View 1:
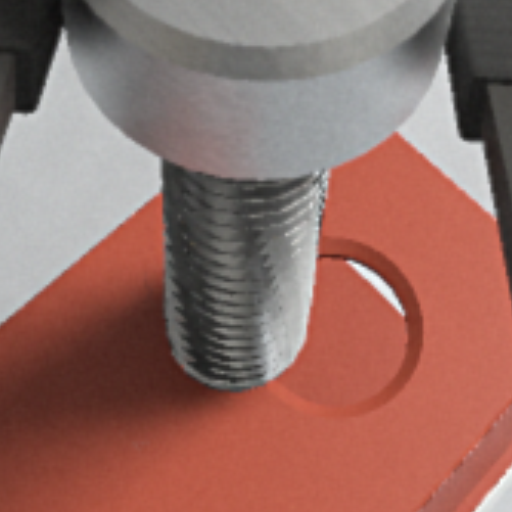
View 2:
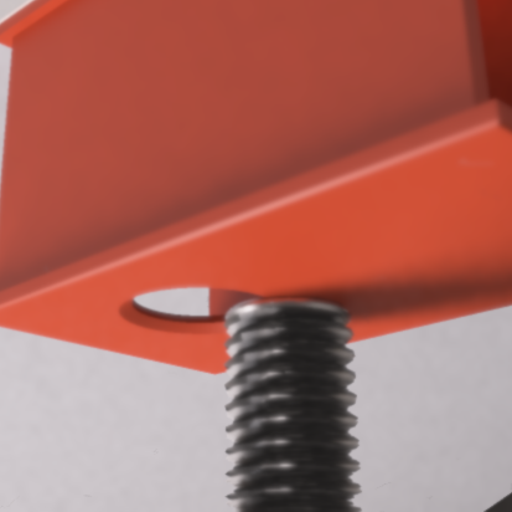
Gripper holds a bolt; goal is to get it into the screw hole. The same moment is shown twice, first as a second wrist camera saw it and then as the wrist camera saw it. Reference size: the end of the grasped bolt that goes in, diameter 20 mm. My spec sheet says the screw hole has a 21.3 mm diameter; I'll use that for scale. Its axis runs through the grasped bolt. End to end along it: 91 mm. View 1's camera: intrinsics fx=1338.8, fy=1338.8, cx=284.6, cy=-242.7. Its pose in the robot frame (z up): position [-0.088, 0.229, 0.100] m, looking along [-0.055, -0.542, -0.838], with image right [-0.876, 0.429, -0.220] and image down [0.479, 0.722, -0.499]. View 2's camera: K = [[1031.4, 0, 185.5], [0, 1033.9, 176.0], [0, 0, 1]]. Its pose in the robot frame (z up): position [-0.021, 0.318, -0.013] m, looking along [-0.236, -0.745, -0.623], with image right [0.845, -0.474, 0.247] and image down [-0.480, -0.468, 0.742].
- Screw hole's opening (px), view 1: (332, 323)
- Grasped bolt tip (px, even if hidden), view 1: (235, 321)
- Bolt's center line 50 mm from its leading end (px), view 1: (248, 129)
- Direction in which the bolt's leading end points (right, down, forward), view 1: [-0.05, 0.72, 0.69]
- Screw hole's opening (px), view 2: (200, 312)
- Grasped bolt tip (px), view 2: (288, 313)
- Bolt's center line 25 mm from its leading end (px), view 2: (293, 481)
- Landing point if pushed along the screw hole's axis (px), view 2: (288, 311)
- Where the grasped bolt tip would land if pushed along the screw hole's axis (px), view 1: (235, 322)
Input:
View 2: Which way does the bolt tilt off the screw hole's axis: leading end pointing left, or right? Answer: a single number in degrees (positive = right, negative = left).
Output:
0
